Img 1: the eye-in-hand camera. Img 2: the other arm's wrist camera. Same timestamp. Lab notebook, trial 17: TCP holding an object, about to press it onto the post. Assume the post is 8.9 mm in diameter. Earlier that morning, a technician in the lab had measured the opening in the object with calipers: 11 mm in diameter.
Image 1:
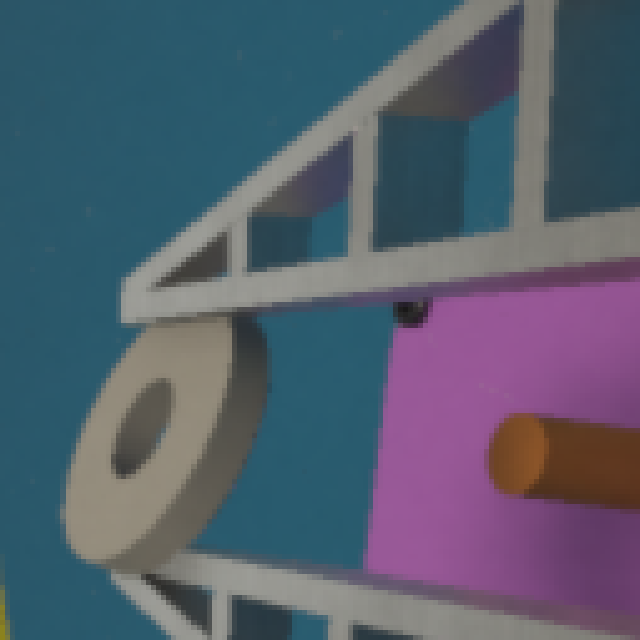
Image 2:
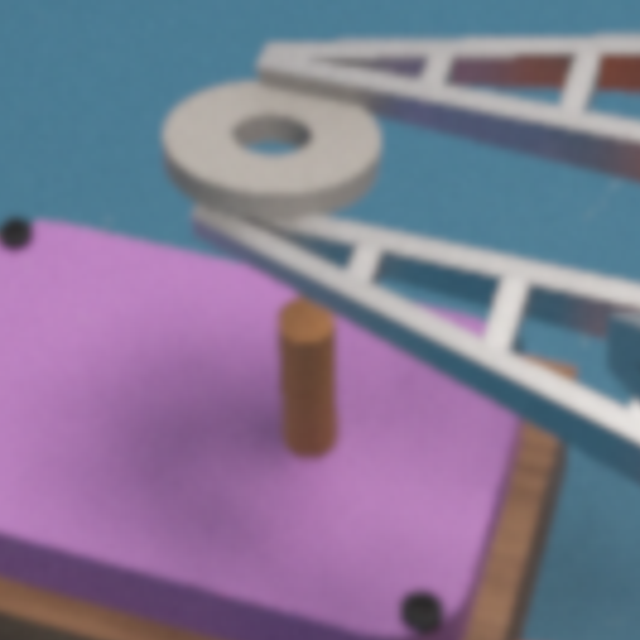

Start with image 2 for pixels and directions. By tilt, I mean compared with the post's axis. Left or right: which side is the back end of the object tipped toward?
Right
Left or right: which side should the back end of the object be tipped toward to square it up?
Left
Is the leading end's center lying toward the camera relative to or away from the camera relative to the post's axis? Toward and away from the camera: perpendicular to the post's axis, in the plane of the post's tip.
Toward
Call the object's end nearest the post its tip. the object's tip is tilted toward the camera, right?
yes
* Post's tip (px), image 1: [515, 454]
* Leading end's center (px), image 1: [180, 445]
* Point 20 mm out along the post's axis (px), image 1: [349, 430]
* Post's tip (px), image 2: [305, 318]
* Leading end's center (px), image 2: [271, 163]
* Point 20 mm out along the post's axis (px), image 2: [301, 231]
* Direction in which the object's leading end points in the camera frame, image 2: [0.00, 0.87, 0.49]
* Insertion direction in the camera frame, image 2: [0.08, 0.71, 0.70]
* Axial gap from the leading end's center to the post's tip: 3.73 cm
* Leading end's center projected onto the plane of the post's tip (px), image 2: [280, 333]
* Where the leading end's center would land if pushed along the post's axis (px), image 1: [493, 487]
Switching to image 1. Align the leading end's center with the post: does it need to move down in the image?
No
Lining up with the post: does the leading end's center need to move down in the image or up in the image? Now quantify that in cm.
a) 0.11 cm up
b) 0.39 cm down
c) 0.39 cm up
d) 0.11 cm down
c
